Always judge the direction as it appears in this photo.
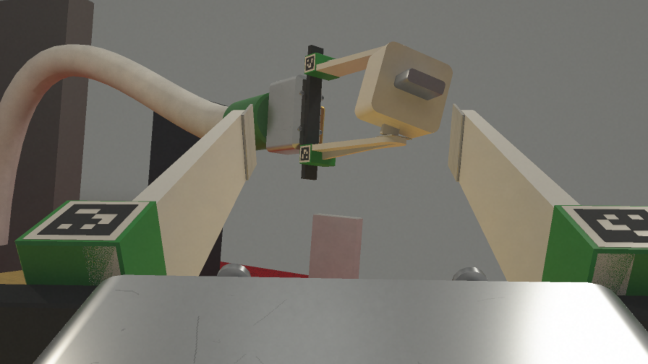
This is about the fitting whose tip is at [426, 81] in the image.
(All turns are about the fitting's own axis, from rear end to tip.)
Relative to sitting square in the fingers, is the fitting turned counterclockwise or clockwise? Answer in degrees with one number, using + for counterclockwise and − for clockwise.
-13

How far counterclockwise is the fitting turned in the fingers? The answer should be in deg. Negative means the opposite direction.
-13
